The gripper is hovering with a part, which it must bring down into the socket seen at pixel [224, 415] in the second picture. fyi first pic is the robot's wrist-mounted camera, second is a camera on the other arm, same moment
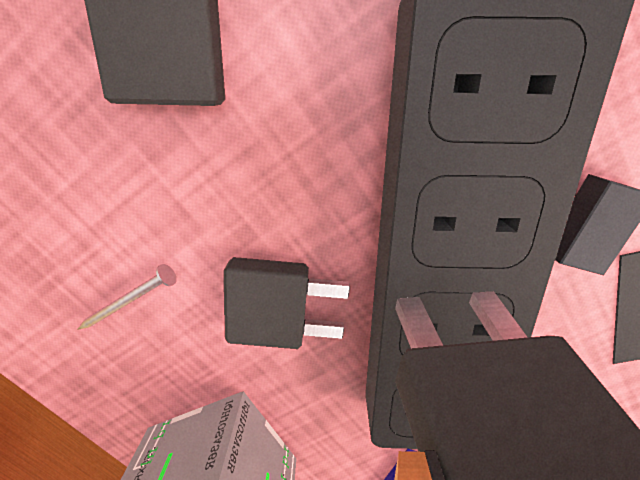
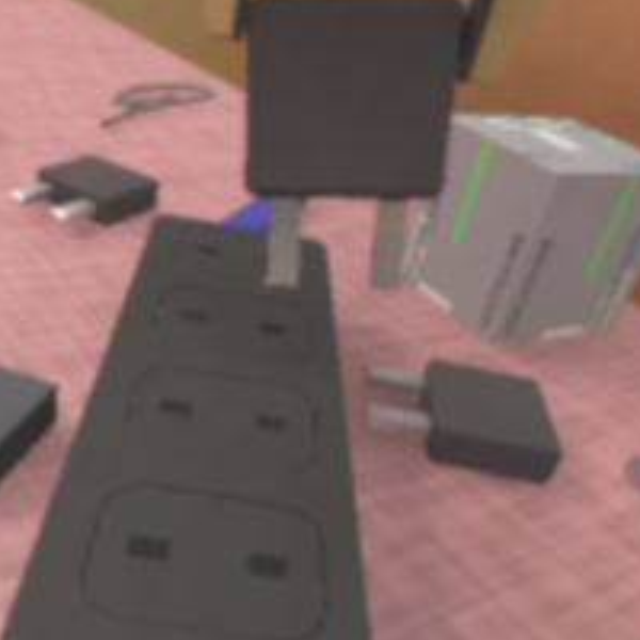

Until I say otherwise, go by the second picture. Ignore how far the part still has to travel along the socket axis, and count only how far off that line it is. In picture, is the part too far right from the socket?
Yes
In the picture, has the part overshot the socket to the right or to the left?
It has overshot to the right.
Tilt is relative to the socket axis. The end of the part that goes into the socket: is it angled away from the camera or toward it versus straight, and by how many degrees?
Toward the camera, 12°
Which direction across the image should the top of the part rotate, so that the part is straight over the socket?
Right
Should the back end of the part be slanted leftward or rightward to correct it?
It should be slanted rightward.
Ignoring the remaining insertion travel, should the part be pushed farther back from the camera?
No.
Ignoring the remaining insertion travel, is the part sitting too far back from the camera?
Yes.
